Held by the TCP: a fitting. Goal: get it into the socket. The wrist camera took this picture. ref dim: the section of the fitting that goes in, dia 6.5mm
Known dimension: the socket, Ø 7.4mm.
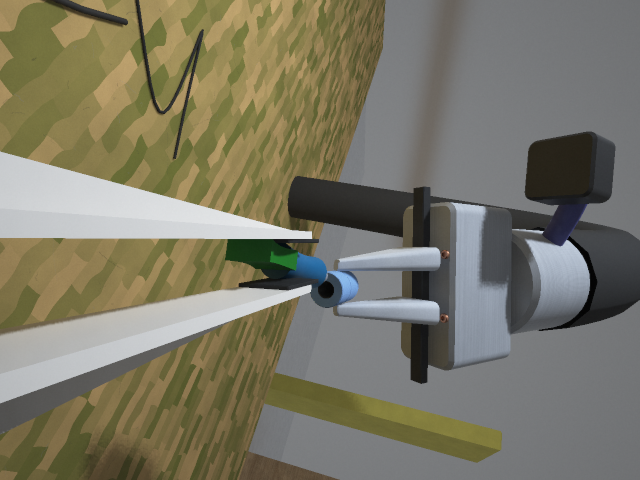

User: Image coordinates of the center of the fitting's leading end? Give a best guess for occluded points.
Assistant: [321, 275]
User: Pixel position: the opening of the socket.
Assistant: [325, 289]
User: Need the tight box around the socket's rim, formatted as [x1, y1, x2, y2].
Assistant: [318, 281, 333, 297]
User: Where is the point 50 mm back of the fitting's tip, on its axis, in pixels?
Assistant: [266, 256]
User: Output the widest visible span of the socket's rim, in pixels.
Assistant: 16 px
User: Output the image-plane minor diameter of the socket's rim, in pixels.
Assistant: 15 px
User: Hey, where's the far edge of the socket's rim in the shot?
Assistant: [318, 291]
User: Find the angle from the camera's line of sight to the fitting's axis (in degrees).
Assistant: 22 degrees
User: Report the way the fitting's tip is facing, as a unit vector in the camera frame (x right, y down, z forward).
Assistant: [0.36, 0.21, 0.91]
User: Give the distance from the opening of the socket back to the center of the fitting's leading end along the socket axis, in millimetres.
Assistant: 7.1 mm
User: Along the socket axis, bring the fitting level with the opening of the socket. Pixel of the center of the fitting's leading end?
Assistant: [326, 274]
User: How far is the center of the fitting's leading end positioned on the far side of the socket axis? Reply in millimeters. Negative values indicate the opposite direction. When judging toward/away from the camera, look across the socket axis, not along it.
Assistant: -1.9
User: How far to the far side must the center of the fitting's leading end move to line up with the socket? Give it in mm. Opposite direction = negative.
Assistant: 1.9
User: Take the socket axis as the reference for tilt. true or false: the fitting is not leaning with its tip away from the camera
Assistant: false
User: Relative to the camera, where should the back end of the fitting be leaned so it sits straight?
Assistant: Away from the camera
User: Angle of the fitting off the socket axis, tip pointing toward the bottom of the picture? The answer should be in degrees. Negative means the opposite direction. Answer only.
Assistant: 10
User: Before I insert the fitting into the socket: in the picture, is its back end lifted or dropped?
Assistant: Lifted
